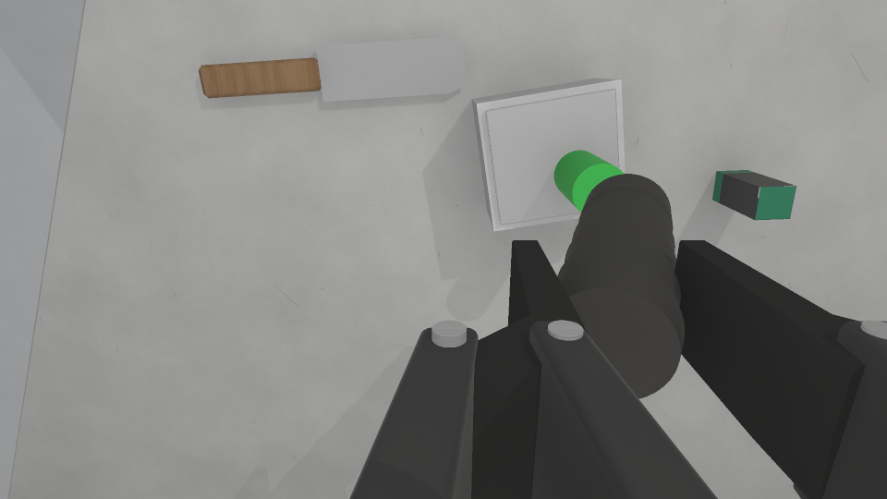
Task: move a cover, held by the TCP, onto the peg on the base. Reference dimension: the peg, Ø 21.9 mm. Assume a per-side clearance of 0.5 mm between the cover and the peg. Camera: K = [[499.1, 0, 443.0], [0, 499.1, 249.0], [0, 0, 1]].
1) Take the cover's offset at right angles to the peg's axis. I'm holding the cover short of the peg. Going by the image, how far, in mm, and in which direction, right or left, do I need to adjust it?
2 mm, right
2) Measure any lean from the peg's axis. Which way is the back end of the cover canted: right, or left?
It's canted left.
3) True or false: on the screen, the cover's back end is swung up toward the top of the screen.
False
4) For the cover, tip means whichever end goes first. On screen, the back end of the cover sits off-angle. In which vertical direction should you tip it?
Up
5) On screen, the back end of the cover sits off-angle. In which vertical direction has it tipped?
Down
